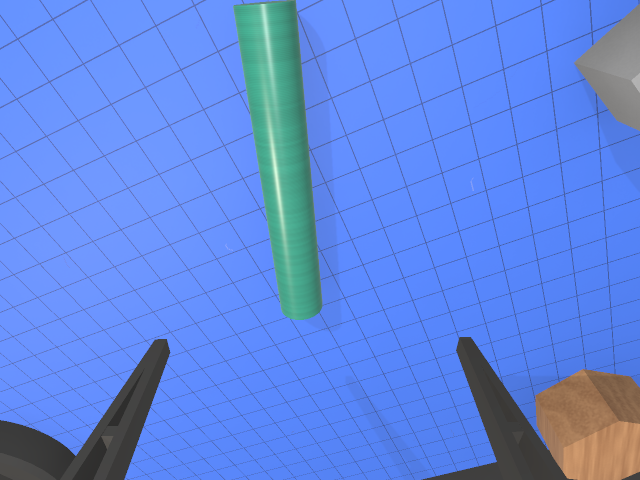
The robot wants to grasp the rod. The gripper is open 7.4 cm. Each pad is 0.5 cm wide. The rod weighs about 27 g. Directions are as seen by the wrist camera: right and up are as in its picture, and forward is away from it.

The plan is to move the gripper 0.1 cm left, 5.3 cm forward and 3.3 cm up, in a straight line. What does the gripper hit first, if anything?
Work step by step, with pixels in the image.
Path of the gripper's tip: (313, 344) to (313, 224)
Height above the table: 7.2 cm to 1.0 cm
Nothing is in the way.
Answer: Nothing

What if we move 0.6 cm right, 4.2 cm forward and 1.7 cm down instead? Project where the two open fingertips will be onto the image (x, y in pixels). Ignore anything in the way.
(227, 363) and (434, 362)

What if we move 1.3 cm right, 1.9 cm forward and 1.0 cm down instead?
(235, 363) and (480, 361)

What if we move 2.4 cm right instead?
(263, 345) and (551, 343)

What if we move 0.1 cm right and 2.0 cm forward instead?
(196, 329) and (440, 327)

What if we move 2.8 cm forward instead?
(200, 323) and (428, 321)

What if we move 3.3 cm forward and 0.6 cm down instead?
(206, 337) and (426, 336)

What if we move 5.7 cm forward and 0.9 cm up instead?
(221, 284) and (409, 283)

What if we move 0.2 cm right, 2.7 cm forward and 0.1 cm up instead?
(204, 321) and (434, 320)
